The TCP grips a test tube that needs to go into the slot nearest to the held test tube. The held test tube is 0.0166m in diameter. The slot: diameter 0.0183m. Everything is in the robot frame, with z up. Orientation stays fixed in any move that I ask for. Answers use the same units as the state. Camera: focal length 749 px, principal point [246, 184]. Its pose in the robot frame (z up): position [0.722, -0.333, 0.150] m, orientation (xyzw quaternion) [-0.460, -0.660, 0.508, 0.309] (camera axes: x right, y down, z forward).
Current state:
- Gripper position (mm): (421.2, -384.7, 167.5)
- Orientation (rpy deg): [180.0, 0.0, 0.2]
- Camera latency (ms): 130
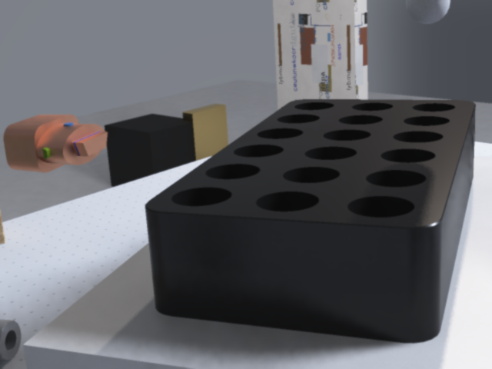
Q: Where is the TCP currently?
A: (421.2, -384.7, 167.5)
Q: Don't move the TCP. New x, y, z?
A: (421.2, -384.7, 167.5)
